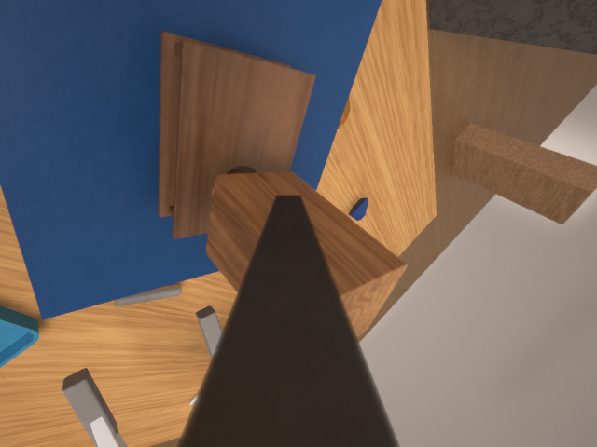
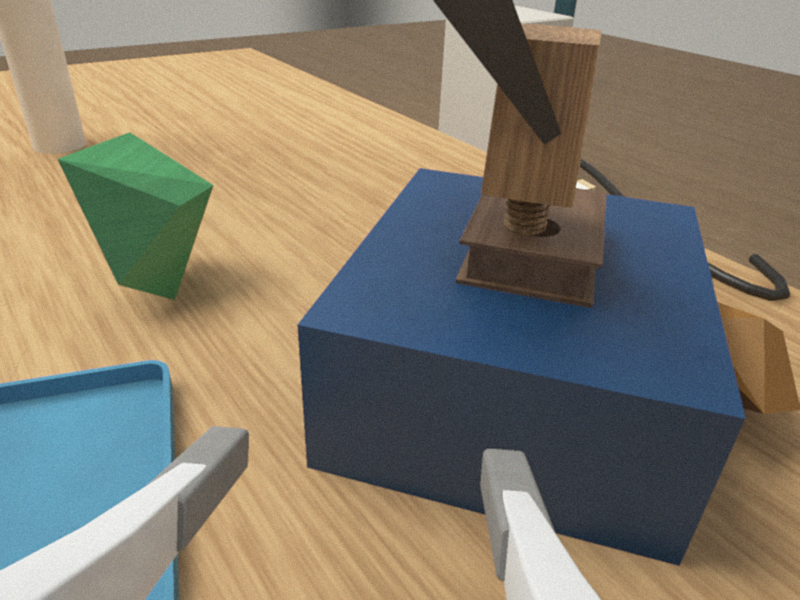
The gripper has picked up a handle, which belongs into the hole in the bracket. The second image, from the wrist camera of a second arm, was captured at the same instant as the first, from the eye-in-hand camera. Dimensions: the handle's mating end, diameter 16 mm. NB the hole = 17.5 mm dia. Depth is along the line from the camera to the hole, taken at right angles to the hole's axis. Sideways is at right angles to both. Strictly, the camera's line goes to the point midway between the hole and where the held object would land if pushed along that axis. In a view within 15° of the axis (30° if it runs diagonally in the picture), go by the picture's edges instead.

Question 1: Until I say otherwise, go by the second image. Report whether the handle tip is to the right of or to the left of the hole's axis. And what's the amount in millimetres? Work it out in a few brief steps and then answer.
Tip at [524, 225], hole at [536, 226]
Gap along the axis ≈ 0.1 mm
Pushed straight in, it lands at [524, 226]
Its miss has a component of 12.0 px left
Scale that way ≈ 2.77 px/mm
Offset = 12.0 / 2.77 = 4.3 mm
=> 4.3 mm left

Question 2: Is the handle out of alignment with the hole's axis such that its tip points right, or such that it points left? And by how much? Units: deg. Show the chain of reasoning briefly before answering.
Tip at [524, 225]
50 mm back along its center line: [546, 86]
If it were straight, that would be at [546, 86]
The difference has a component of 0.0 px left
At about 3.14 px/mm, that's 0.0 / 3.14 = 0.0 mm
Its rear end leans asin(0.0 / 50) = 0° that way
=> 0°

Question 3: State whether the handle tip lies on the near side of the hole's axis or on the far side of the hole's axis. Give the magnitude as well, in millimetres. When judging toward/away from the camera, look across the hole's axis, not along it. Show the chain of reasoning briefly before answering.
The second image: tip at [524, 225], hole at [536, 226]
The first image: tip at [229, 191], hole at [239, 186]
Let g be the gap along the axis, d the offset away from the second image's camera, and s the offset to the right in the second image
s ≈ -4.3 mm
In the second image it looks -0.5 mm out along the axis: 0.91 g + 0.42 d = -0.5
In the first image it looks -1.5 mm out along the axis: 0.66 g - 0.51 d + 0.55 s = -1.5
Solving: g = 0.1 mm, d = -1.5 mm
=> 1.5 mm to the near side
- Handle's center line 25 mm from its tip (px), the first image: [265, 227]
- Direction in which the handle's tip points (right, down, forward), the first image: [-0.60, -0.55, 0.58]
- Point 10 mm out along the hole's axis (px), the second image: [540, 200]
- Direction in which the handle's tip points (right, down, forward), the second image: [-0.04, 0.84, 0.54]
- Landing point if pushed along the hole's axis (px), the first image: [229, 191]

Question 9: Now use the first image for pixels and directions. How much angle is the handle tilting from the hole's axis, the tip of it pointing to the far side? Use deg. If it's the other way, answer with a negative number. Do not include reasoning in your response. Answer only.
0
